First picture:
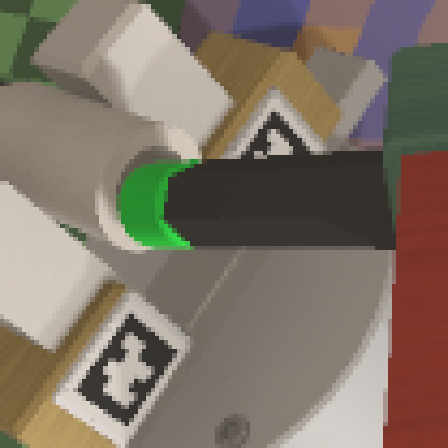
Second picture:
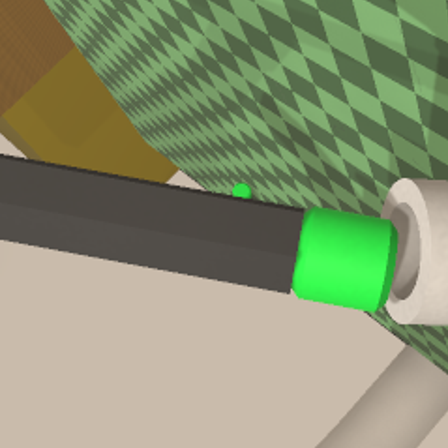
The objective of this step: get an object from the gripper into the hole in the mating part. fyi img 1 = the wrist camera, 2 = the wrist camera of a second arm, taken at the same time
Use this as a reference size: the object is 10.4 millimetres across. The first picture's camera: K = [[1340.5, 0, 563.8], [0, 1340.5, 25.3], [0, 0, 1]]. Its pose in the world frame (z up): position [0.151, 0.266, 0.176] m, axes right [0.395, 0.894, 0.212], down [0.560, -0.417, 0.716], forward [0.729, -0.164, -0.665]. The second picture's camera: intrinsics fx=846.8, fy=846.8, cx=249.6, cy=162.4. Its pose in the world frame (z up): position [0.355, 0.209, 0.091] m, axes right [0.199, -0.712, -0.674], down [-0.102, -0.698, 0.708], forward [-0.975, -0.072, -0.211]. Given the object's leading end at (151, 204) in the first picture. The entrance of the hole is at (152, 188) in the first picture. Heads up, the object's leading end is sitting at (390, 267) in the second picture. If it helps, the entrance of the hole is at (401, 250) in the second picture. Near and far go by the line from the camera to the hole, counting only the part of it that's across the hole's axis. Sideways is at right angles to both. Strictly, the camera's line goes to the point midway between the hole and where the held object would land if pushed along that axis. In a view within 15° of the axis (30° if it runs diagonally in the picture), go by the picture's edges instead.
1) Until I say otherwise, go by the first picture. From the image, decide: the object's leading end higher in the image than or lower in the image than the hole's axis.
Lower
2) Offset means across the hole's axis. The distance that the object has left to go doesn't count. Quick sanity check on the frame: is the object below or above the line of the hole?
Below
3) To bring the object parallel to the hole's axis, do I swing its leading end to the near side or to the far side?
Near side
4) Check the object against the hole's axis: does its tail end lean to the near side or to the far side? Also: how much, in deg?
Near side, 12°
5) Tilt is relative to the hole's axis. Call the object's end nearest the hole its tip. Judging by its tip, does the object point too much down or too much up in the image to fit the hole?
down
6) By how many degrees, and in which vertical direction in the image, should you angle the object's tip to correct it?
12° up
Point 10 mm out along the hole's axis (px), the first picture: (204, 207)
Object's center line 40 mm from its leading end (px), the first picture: (356, 198)
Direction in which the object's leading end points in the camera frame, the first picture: [-0.74, 0.10, 0.66]
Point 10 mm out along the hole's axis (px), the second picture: (315, 247)
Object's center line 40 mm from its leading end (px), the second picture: (42, 203)
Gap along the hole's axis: 1.4 mm
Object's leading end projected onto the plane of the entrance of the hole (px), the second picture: (402, 267)
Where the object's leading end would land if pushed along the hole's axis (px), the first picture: (144, 202)
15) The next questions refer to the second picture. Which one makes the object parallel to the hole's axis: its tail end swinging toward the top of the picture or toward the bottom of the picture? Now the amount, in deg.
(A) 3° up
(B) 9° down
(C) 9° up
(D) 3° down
B
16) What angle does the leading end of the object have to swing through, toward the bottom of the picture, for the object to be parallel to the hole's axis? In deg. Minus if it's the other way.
-9
